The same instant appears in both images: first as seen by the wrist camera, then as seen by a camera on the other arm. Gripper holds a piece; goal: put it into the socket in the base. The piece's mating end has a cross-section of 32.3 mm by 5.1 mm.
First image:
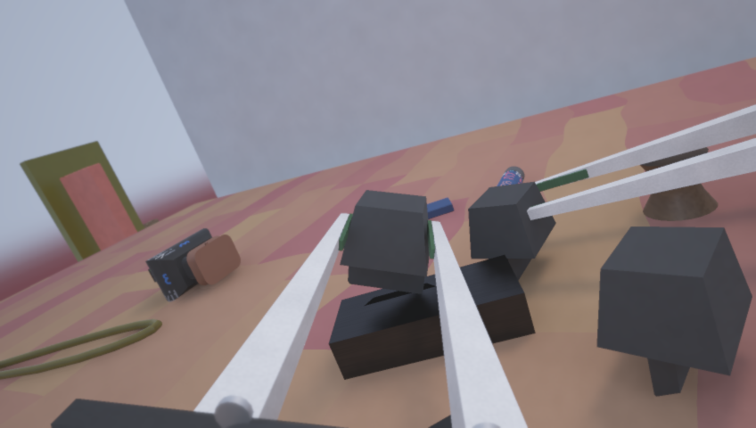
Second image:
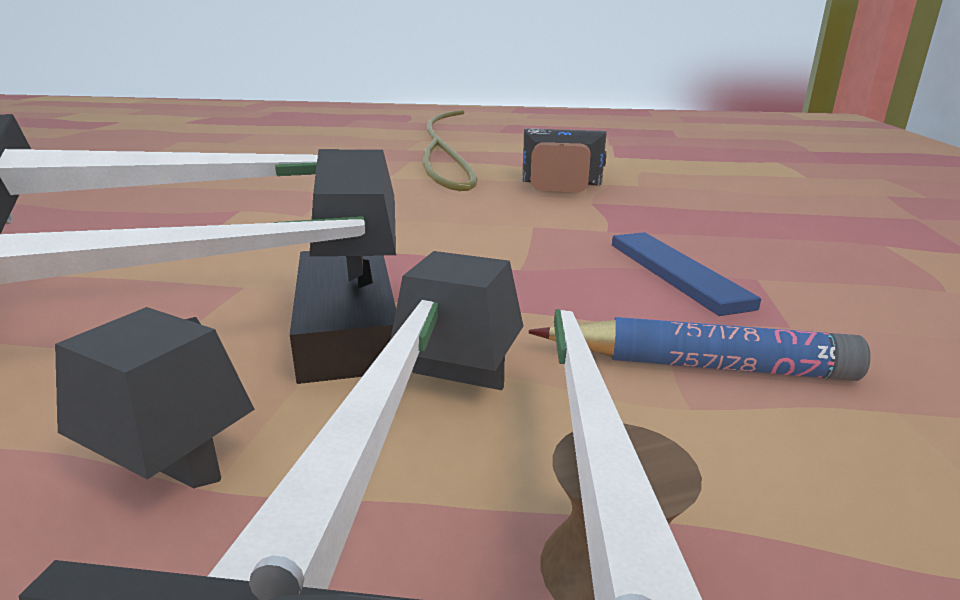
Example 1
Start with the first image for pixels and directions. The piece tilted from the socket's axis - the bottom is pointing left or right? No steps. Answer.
Left

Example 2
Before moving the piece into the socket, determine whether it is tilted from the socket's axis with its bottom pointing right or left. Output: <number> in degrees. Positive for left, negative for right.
22.5

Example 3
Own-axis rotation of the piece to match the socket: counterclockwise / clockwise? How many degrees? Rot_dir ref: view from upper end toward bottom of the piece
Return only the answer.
Counterclockwise, 5.2°

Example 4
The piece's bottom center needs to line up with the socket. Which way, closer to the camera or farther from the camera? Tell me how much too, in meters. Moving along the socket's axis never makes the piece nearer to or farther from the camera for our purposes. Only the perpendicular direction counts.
Farther, 0.001 m

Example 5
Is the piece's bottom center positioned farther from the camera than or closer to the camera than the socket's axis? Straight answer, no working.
Closer

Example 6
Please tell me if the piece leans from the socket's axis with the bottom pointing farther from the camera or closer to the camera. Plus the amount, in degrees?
Farther, 5.3°

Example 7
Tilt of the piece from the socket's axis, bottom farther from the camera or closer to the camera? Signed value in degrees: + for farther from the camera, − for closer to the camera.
5.3
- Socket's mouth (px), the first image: (399, 293)
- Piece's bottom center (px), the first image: (385, 286)
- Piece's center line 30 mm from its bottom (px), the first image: (390, 220)
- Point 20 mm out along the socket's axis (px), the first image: (384, 253)
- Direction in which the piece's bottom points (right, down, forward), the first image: [-0.07, 0.94, 0.33]
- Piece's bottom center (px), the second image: (356, 253)
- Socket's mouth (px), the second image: (363, 271)
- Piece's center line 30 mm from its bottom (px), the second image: (351, 190)
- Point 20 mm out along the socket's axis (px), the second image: (359, 221)
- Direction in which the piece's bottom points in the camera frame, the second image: [-0.09, 0.68, 0.73]
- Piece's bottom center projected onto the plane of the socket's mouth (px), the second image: (358, 268)
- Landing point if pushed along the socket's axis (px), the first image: (390, 298)

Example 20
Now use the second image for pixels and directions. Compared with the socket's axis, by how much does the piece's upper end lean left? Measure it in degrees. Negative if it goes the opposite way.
-0.1

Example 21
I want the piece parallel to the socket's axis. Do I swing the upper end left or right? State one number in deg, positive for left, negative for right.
0.1

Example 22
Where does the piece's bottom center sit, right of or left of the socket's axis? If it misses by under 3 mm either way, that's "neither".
neither
